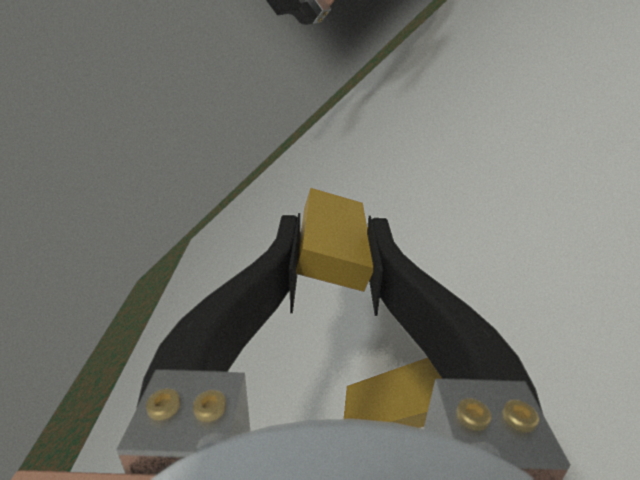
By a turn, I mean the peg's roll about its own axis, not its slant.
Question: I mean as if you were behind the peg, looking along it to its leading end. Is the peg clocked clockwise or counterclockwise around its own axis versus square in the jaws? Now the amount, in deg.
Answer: clockwise, 15 degrees
